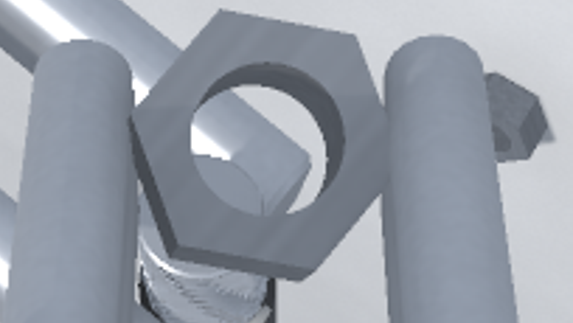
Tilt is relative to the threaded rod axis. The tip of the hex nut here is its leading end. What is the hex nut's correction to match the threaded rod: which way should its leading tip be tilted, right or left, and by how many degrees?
Right, 6 degrees
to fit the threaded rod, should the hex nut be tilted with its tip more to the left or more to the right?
right
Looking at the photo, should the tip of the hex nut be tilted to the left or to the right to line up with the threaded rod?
To the right.
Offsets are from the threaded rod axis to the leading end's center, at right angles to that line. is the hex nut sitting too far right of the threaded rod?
yes
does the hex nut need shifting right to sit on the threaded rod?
no
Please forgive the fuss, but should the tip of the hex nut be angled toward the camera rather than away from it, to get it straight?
Yes
